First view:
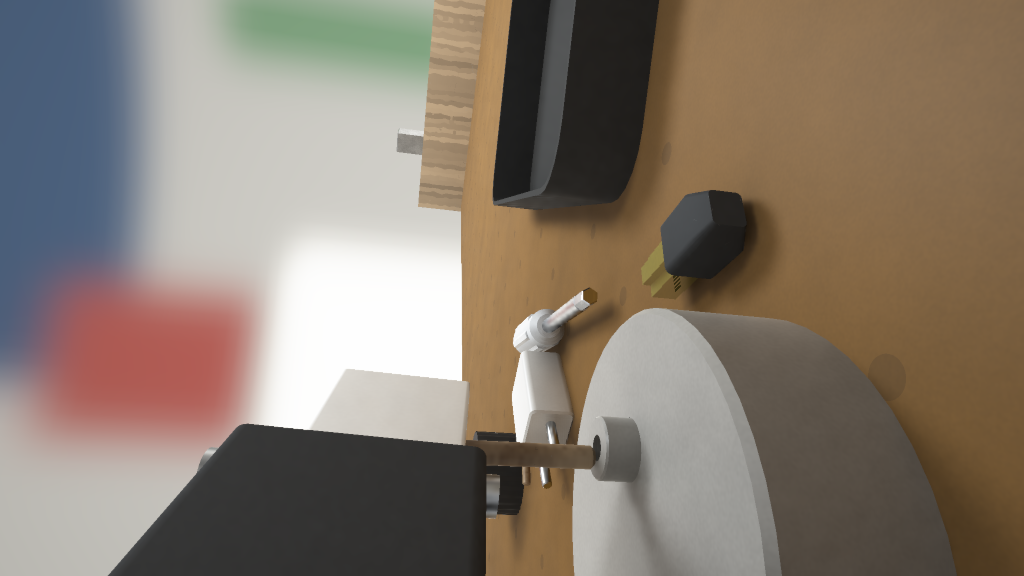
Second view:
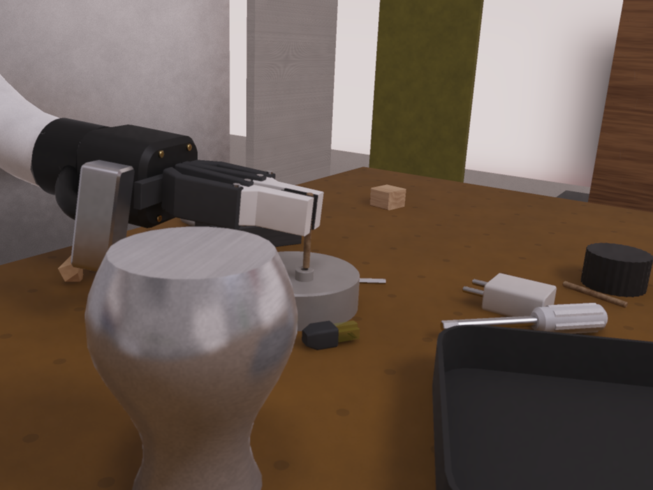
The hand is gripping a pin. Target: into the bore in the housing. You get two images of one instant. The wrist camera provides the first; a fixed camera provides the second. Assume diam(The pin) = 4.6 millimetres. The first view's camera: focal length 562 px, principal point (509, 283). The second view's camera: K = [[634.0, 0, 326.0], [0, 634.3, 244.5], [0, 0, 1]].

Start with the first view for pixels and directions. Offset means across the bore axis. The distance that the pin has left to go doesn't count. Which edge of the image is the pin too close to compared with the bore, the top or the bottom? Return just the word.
bottom
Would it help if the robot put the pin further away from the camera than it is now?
No
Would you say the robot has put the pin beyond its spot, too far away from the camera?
Yes
